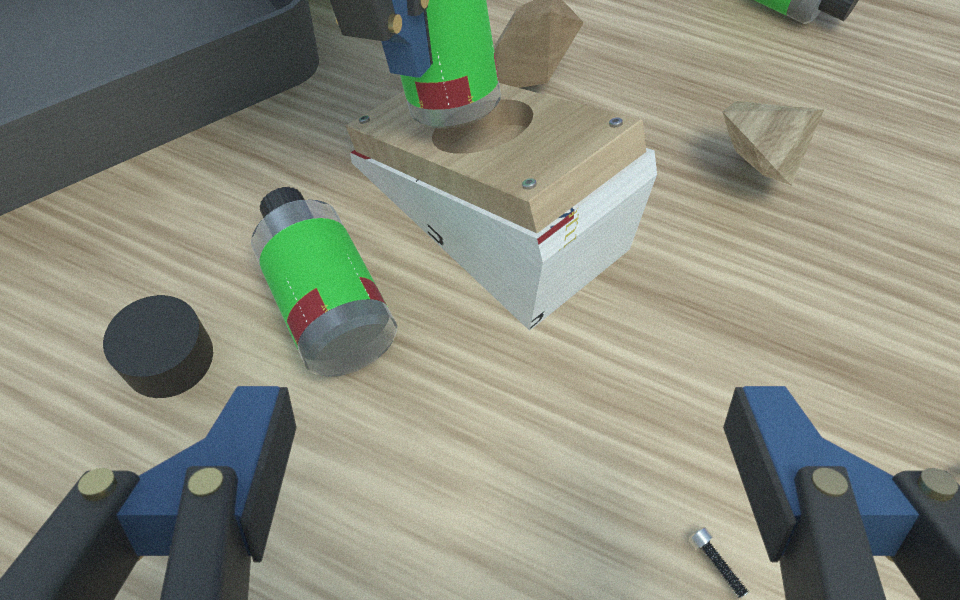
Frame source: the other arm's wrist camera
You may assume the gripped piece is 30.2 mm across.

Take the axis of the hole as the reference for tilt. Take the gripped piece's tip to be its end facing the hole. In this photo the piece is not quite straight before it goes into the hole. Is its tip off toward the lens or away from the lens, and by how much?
Away from the lens, 3°
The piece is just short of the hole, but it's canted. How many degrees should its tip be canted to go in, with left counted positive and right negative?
-5°
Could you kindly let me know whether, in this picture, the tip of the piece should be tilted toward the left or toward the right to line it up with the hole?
The tip should be tilted toward the right.
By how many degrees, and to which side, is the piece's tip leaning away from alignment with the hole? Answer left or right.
5 degrees, left
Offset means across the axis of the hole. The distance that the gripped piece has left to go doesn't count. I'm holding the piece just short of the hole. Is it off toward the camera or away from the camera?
It's off away from the camera.
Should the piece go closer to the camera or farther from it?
Closer
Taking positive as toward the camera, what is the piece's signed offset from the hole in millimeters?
-3.2 mm
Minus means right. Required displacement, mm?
-6.5 mm
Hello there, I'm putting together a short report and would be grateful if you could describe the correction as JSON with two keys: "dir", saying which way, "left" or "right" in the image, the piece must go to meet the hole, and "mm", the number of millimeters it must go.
{"dir": "right", "mm": 6.5}
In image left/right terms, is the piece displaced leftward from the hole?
Yes
